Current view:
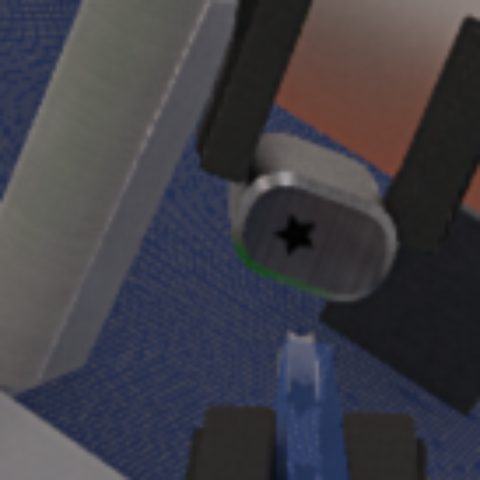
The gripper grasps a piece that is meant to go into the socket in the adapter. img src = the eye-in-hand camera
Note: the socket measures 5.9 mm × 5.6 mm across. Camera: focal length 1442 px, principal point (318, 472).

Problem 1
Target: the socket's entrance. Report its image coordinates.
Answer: (296, 235)
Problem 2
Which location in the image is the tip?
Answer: (299, 346)
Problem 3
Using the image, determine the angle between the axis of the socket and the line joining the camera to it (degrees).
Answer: 16
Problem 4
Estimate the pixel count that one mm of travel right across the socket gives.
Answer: 7.0
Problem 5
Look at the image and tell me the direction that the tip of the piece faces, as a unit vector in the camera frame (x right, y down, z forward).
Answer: [-0.03, -0.39, 0.92]
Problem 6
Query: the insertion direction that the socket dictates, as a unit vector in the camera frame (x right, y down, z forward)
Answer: [-0.07, -0.43, 0.90]
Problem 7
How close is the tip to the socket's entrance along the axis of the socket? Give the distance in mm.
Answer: 36.0 mm
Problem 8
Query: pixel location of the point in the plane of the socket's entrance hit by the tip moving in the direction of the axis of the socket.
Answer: (284, 260)
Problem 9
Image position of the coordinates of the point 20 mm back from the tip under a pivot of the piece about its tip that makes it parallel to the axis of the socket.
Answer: (309, 409)
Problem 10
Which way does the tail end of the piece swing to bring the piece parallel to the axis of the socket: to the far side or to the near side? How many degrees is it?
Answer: 3° to the far side
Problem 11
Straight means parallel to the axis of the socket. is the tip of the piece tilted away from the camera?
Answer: yes
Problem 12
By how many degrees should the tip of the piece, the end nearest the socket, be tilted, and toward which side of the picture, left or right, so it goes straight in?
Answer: 2° to the left
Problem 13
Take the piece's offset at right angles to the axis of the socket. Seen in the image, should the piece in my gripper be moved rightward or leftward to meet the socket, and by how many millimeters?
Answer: Rightward, 2.3 mm
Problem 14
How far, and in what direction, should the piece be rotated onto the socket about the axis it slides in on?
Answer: 13 degrees clockwise
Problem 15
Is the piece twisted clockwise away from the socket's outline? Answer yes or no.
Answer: No
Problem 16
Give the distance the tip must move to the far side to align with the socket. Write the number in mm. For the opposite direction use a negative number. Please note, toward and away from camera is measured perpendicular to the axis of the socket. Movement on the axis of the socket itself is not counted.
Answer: -3.3
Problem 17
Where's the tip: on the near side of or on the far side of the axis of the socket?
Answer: far side
